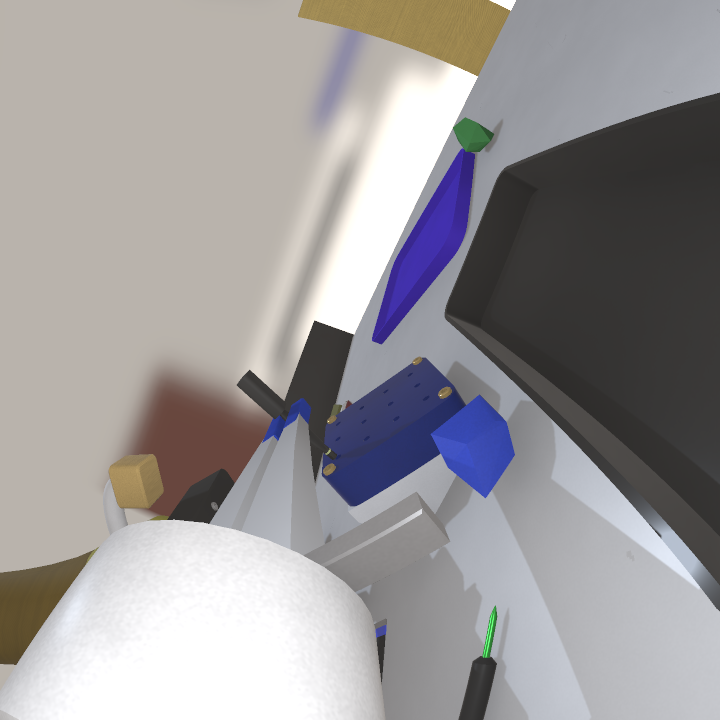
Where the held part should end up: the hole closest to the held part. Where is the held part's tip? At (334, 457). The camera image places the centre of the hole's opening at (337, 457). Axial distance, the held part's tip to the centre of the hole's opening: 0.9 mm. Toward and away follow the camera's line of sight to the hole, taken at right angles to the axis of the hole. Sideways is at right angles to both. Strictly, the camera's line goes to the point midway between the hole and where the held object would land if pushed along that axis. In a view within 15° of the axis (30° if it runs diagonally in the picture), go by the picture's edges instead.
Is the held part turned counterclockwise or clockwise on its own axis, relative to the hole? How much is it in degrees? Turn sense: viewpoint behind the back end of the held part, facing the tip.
Can't tell exactly from this view: probably between 55° clockwise and 7° counterclockwise. I'd look again from closer, or from another side.
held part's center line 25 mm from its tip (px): (298, 426)
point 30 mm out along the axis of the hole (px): (301, 412)
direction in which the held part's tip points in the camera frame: [0.69, 0.68, 0.25]
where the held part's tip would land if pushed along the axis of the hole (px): (335, 458)
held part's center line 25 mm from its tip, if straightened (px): (304, 420)
